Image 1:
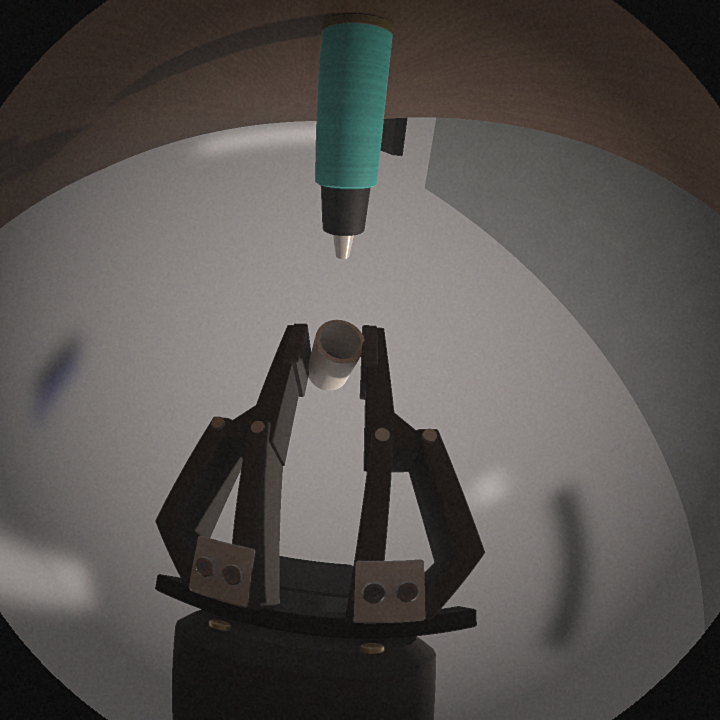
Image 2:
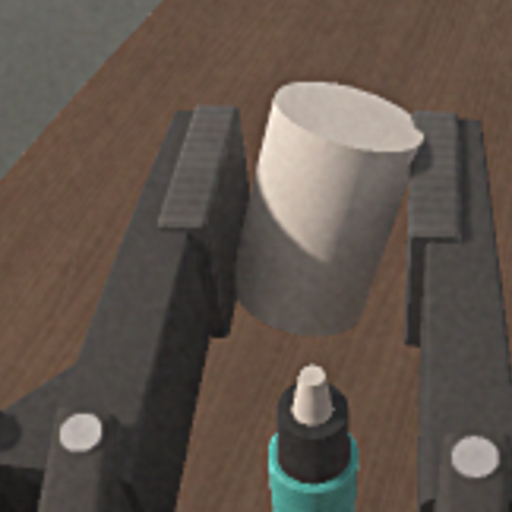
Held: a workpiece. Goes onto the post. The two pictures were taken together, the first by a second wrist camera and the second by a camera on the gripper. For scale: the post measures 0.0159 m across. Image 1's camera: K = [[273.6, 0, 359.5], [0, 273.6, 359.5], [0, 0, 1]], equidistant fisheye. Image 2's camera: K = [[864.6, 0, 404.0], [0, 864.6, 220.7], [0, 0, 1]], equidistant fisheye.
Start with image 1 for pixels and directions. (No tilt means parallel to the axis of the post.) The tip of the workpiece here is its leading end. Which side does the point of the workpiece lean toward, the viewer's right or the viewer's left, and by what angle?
The viewer's right, 11°
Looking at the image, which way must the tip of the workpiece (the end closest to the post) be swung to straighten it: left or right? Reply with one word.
left
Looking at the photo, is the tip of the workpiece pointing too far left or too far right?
It's pointing too far right.
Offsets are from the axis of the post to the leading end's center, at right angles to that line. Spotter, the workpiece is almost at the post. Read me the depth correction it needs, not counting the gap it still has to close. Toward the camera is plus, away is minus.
-10 mm
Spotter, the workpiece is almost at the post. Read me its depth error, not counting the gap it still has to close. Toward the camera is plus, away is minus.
+10 mm
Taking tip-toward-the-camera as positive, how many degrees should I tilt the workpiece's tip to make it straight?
-14 degrees
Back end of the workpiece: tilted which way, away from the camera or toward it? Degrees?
Away from the camera, 14°
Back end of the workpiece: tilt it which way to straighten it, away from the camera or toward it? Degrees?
Toward the camera, 14°
